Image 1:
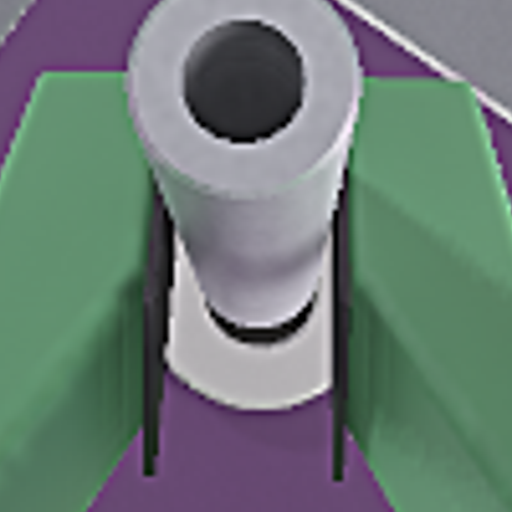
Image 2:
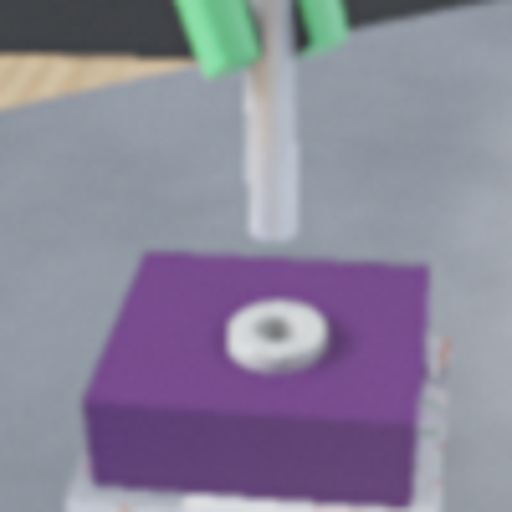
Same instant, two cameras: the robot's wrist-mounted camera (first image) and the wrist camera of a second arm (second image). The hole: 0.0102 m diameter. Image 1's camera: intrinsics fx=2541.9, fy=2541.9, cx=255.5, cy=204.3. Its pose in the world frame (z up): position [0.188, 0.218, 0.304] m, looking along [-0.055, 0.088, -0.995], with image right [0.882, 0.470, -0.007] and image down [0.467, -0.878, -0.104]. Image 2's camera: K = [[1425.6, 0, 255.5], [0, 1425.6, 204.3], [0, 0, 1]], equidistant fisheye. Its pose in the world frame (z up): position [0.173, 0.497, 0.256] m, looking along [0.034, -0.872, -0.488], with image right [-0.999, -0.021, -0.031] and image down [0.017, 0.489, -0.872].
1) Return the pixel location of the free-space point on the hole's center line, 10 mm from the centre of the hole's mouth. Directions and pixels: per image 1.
[258, 280]
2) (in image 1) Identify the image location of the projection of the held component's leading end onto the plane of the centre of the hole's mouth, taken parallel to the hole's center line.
[259, 288]
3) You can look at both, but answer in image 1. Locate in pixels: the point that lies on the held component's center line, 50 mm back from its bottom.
[252, 200]
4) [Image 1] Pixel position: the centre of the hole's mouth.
[259, 288]
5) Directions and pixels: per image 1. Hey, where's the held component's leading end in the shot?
[257, 266]
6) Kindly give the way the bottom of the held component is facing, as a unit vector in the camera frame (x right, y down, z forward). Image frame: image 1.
[0.01, 0.10, 0.99]
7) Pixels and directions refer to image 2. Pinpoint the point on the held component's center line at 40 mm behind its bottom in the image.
[269, 58]
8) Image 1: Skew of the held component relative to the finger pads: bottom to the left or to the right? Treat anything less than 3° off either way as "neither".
neither
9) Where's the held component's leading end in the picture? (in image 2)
[274, 229]
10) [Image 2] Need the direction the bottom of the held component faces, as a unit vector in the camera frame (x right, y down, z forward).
[0.03, 0.87, 0.49]
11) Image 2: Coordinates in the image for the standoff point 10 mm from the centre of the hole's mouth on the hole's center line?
[276, 290]
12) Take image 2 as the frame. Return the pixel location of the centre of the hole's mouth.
[277, 328]
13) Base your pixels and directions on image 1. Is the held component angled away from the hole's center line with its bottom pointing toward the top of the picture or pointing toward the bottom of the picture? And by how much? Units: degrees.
0°
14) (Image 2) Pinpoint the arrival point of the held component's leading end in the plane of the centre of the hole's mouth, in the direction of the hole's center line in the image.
[277, 328]
